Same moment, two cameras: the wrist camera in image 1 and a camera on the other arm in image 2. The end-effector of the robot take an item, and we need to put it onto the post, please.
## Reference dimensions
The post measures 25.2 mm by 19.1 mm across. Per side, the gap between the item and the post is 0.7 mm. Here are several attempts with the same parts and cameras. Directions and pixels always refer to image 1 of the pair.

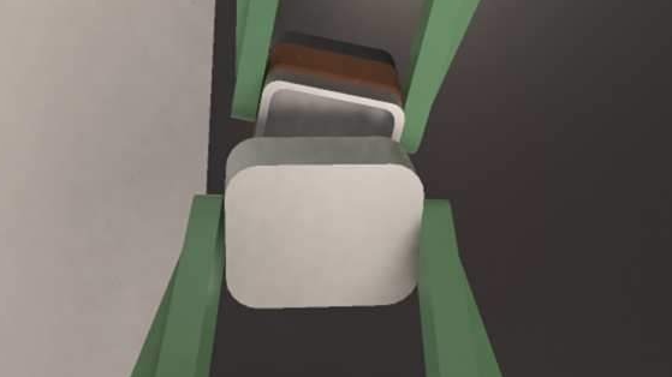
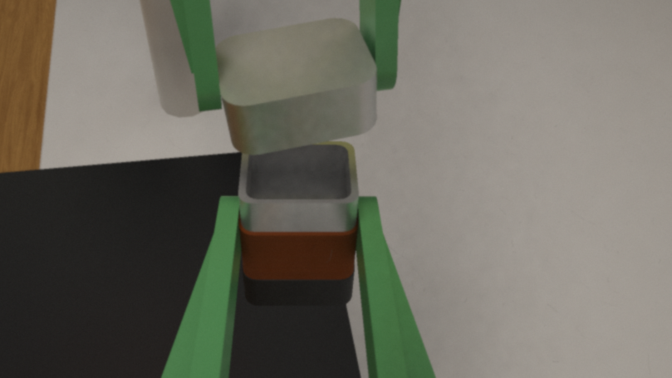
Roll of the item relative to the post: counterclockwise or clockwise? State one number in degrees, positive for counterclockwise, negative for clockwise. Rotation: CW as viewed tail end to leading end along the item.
11
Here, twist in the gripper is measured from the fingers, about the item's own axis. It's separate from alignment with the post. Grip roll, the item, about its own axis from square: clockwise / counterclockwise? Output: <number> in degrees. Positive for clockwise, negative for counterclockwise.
0
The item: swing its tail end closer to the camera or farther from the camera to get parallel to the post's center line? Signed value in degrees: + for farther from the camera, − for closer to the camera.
0
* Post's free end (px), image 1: [325, 143]
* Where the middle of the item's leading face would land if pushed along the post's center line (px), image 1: [318, 177]

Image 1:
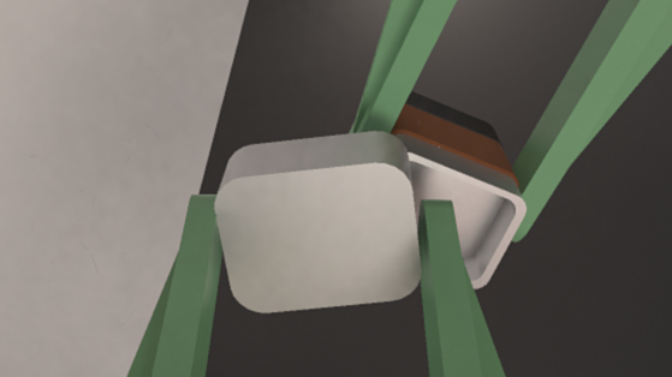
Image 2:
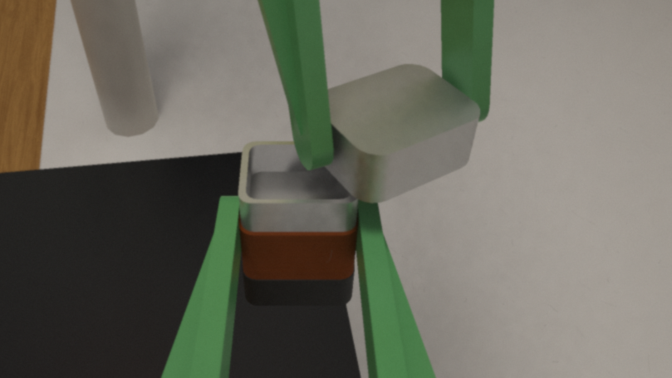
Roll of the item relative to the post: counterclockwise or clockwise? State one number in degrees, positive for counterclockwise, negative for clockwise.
31
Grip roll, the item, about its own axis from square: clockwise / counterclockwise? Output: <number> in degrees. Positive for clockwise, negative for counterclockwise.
-9
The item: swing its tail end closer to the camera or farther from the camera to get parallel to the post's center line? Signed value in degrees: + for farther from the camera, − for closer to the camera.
-2
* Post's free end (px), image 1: [440, 222]
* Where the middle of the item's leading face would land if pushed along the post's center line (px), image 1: [322, 199]

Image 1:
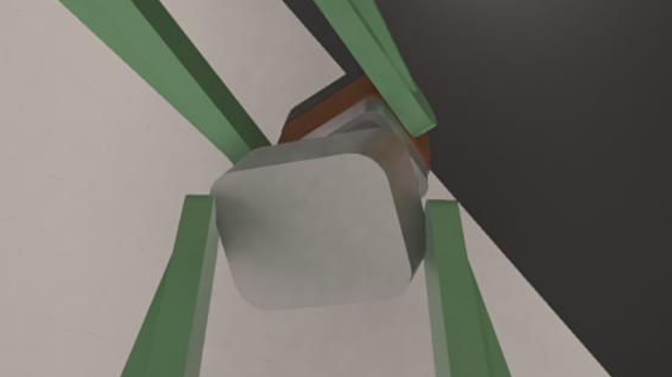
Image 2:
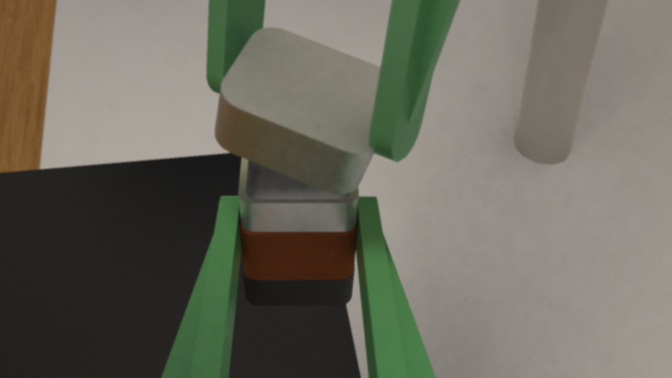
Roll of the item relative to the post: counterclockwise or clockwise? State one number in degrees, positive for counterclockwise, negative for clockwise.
-19
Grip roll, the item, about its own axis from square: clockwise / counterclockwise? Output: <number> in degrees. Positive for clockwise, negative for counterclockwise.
-17
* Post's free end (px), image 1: [346, 184]
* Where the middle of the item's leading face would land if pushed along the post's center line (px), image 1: [340, 176]

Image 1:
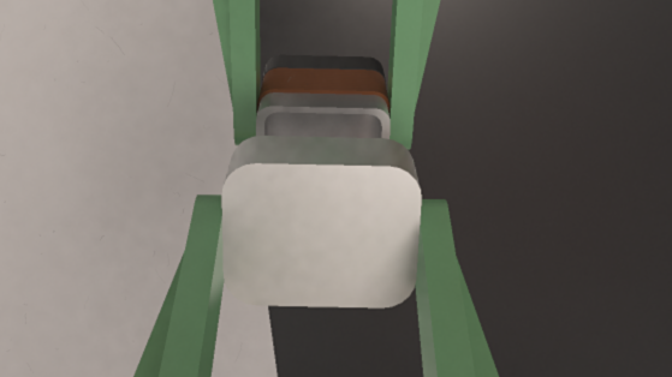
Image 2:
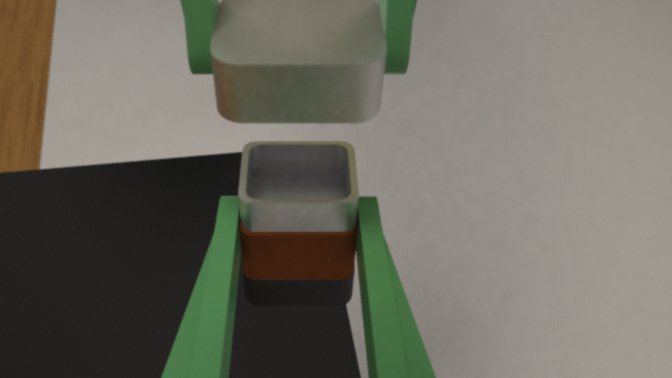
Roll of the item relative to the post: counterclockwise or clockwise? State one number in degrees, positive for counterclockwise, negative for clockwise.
0
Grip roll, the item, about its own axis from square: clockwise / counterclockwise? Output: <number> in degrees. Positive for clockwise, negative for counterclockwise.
0
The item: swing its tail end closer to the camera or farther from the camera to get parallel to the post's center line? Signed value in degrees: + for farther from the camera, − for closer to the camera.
0
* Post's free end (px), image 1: [322, 155]
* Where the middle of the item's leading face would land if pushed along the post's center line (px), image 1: [322, 155]
